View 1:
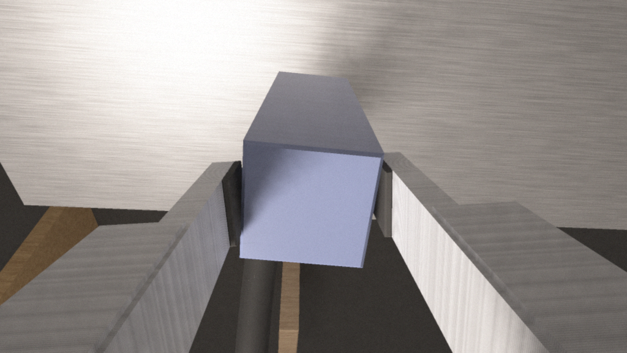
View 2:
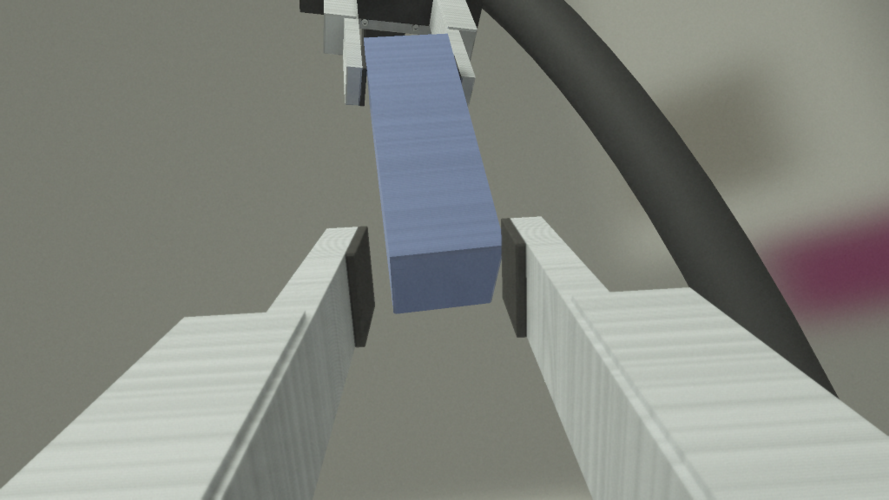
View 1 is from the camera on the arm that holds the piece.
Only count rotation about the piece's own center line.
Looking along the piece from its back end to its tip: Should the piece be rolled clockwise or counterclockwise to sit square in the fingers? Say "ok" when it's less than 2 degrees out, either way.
counterclockwise
